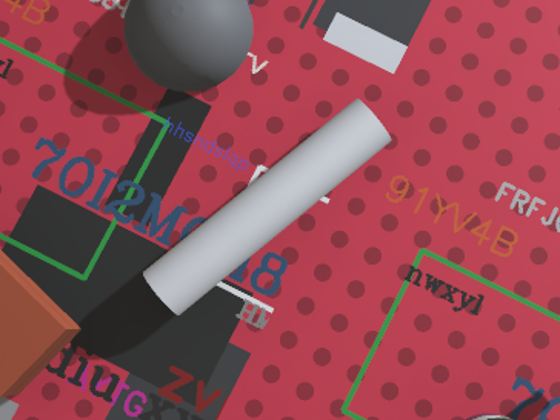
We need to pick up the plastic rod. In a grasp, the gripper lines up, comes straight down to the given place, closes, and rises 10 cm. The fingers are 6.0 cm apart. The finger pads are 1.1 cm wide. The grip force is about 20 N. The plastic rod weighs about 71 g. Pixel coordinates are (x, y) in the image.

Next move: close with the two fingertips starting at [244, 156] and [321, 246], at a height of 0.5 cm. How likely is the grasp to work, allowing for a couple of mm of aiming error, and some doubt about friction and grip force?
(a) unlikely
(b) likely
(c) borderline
b
